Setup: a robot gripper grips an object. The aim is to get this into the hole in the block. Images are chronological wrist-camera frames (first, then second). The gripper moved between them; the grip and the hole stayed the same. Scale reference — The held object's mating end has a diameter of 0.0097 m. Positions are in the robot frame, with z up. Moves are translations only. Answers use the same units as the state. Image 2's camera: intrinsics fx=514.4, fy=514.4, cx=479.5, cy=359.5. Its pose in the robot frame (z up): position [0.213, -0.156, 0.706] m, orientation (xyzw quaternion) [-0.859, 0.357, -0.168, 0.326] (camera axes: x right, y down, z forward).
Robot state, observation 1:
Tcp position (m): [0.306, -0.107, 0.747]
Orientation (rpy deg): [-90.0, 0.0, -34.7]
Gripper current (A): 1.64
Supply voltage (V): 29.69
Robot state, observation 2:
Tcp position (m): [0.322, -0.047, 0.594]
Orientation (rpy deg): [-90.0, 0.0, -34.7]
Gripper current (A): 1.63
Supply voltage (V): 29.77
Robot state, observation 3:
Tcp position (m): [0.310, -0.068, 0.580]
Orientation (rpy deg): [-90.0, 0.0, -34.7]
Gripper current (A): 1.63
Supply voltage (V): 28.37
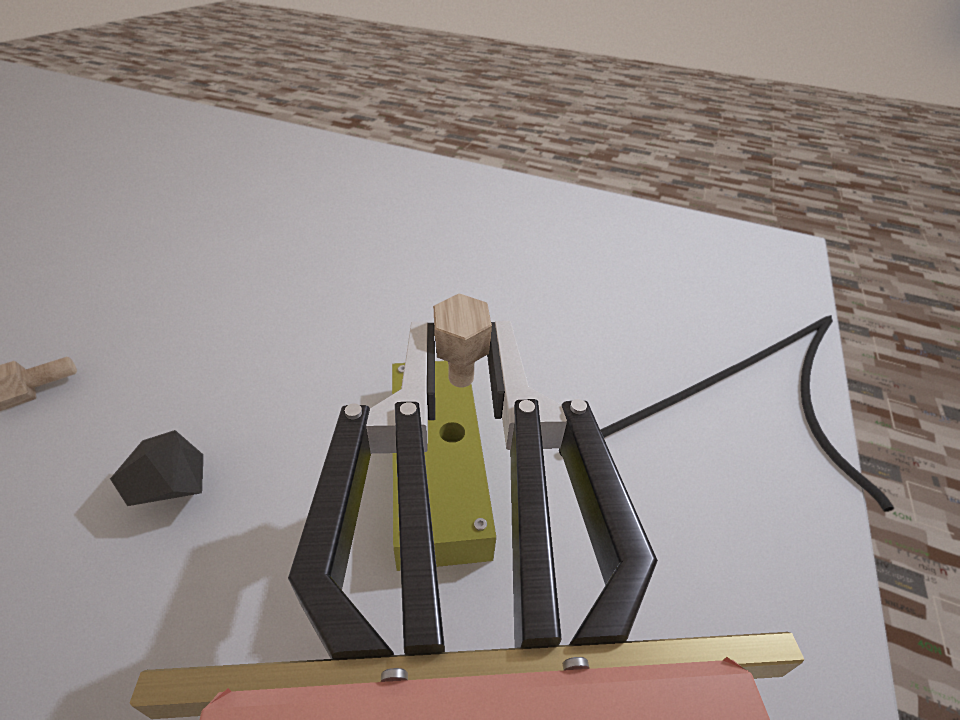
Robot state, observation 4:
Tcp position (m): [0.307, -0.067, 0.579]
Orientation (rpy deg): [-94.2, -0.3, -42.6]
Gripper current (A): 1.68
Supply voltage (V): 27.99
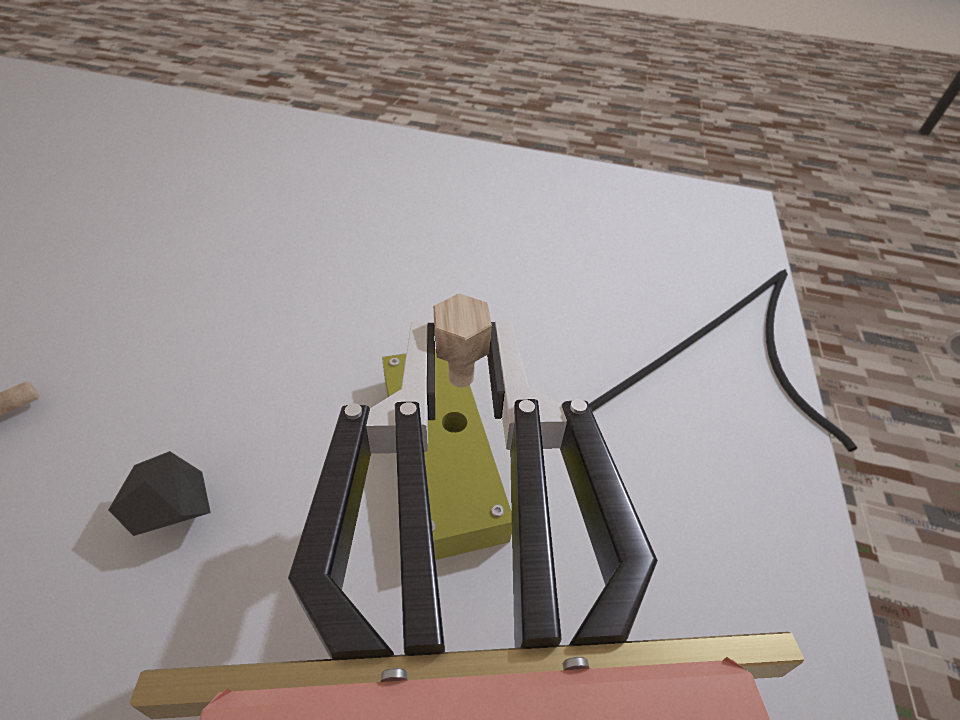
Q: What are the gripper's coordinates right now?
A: [0.307, -0.067, 0.579]
